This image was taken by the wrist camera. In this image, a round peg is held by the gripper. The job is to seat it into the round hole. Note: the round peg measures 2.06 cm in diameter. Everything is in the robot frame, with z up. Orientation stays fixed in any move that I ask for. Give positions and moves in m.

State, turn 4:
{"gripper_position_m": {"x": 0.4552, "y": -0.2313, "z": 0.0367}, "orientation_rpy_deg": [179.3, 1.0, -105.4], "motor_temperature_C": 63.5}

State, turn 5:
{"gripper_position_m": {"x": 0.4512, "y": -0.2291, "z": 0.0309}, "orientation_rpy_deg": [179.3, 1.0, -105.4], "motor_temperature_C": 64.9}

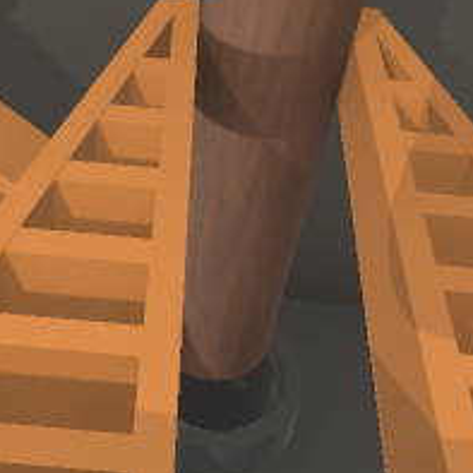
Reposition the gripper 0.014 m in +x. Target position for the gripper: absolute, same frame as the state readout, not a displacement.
{"x": 0.4652, "y": -0.2291, "z": 0.0309}
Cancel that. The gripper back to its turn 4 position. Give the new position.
{"x": 0.4552, "y": -0.2313, "z": 0.0367}
